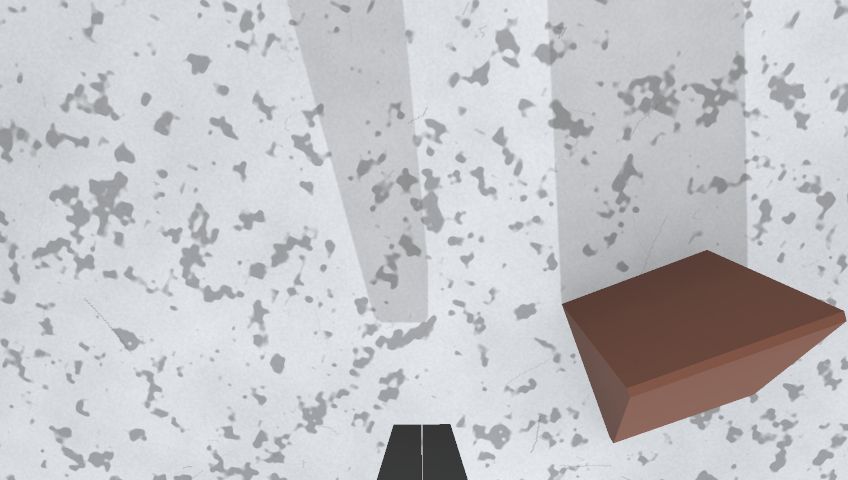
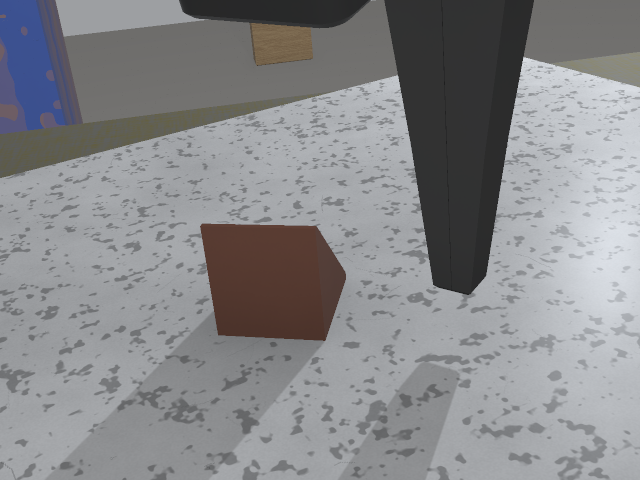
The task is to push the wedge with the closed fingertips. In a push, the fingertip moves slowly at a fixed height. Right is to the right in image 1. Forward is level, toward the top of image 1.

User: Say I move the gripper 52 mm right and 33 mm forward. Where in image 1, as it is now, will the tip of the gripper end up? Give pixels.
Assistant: (650, 315)

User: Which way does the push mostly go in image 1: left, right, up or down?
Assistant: right

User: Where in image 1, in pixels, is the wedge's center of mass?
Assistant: (677, 352)

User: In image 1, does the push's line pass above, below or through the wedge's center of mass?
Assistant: Above it

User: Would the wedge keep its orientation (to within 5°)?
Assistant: No.

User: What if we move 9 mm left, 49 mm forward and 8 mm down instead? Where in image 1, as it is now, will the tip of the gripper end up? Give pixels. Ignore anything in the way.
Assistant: (385, 240)

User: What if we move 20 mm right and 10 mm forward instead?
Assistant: (504, 407)
